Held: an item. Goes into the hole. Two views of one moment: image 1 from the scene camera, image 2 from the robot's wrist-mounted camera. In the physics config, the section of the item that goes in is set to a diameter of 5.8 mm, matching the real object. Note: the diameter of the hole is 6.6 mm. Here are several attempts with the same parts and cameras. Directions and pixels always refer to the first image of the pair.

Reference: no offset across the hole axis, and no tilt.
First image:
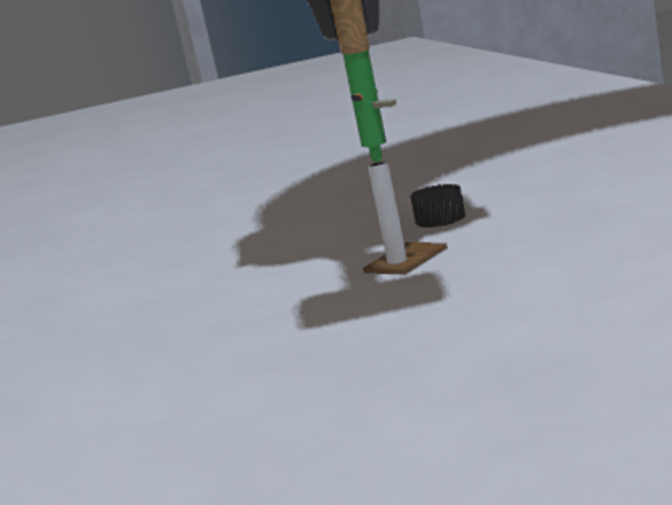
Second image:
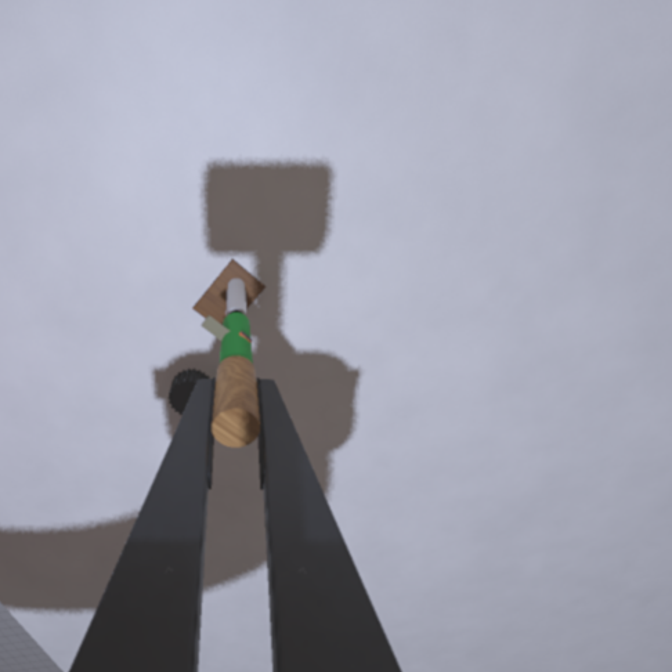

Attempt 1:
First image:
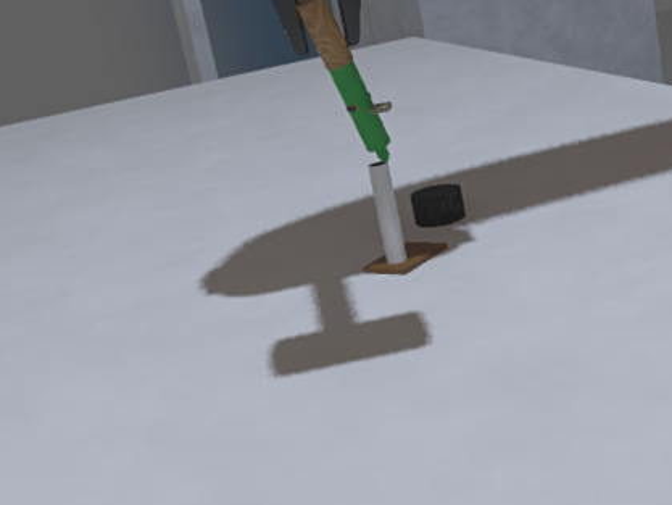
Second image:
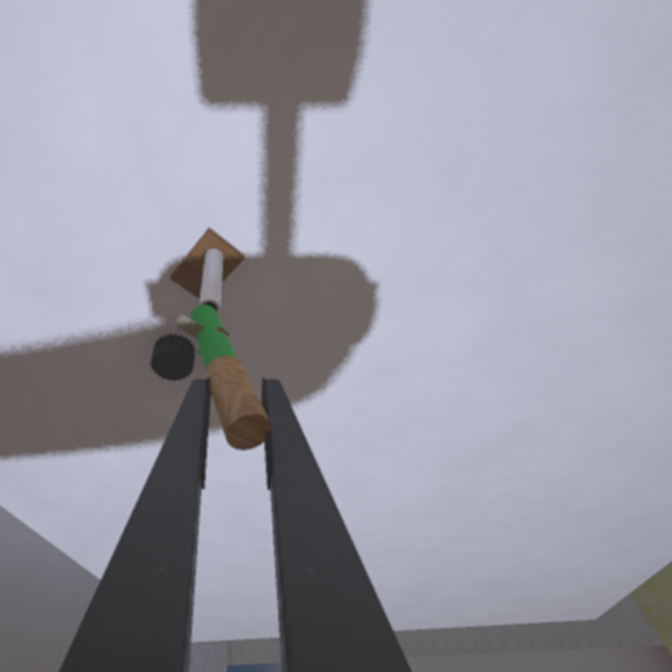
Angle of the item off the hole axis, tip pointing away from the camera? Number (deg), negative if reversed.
10
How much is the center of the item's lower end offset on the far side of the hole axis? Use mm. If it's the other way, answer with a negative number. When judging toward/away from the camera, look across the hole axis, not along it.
0.5
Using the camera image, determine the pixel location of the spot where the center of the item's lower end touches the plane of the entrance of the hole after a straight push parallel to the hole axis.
[386, 162]

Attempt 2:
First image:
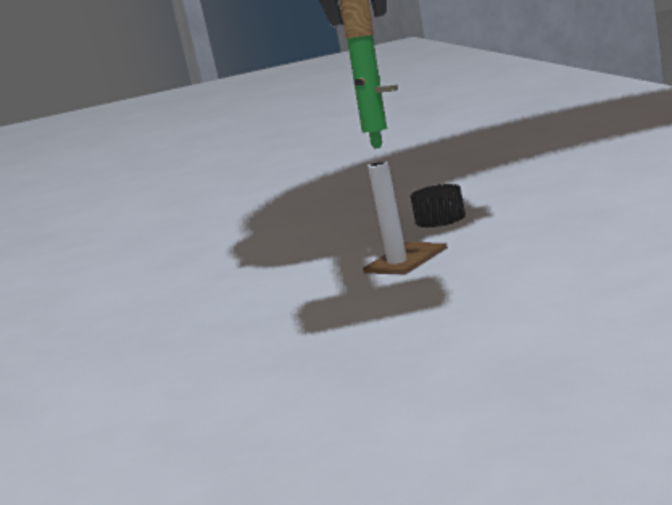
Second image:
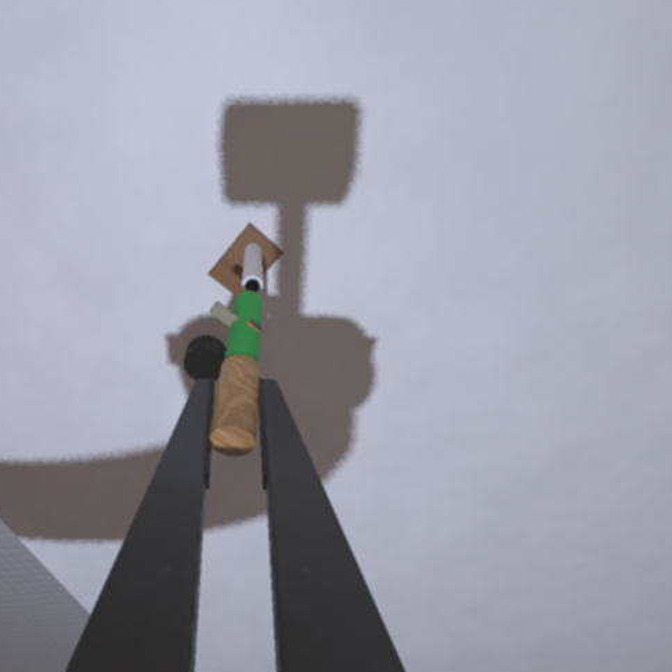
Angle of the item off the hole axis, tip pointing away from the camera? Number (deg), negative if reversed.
-6
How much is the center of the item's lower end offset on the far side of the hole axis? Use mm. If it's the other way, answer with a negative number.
0.8
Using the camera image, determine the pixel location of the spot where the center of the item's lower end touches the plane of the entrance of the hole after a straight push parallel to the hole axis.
[380, 163]

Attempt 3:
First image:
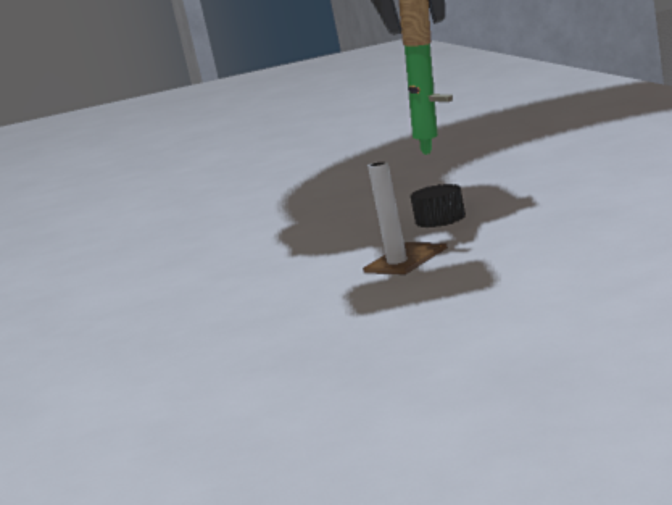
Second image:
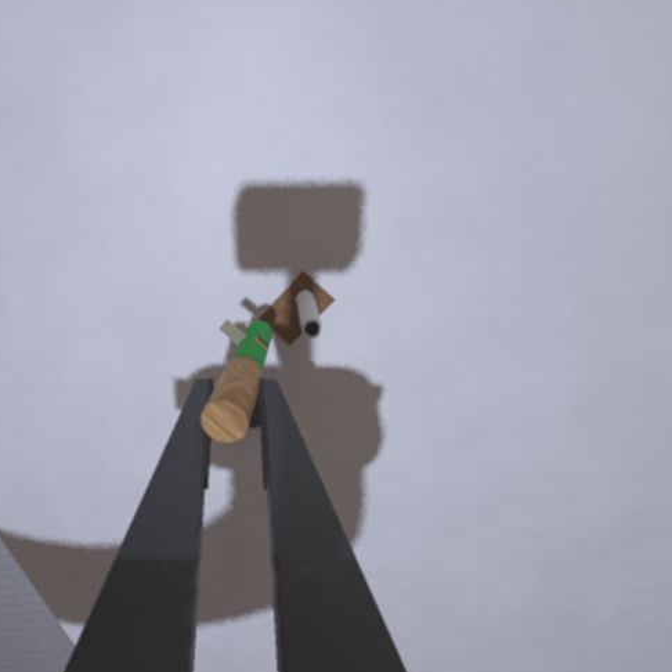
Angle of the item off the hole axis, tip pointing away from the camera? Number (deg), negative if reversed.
2
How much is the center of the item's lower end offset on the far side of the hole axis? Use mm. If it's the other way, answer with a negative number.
1.4
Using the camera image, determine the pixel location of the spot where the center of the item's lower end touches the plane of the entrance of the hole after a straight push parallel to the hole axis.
[426, 154]
